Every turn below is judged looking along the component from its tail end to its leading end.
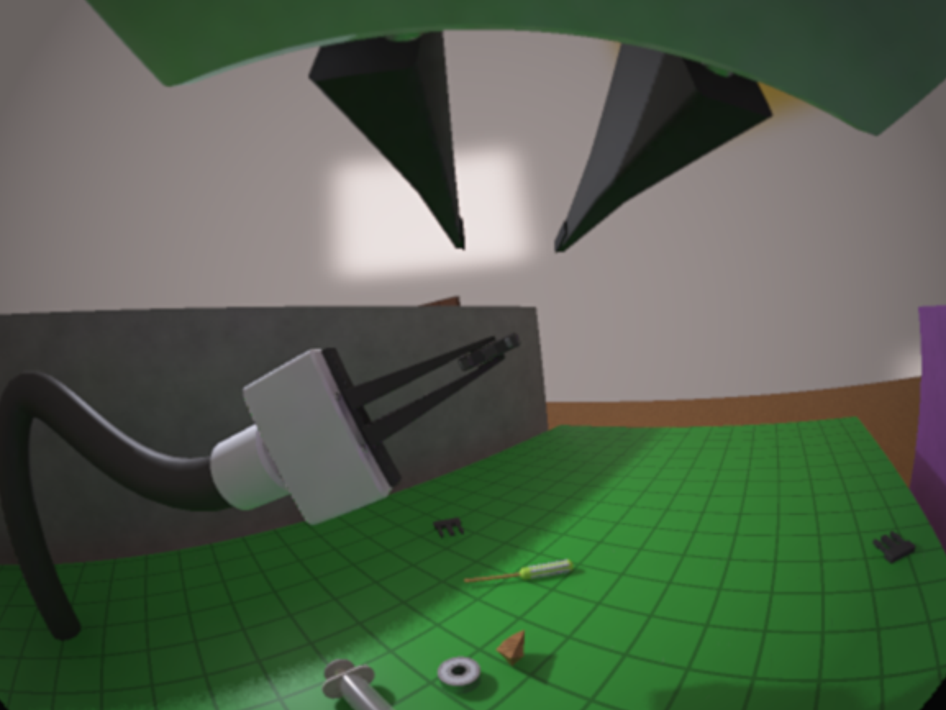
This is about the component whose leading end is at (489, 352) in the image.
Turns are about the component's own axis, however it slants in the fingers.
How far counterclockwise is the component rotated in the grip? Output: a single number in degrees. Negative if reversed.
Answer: 2
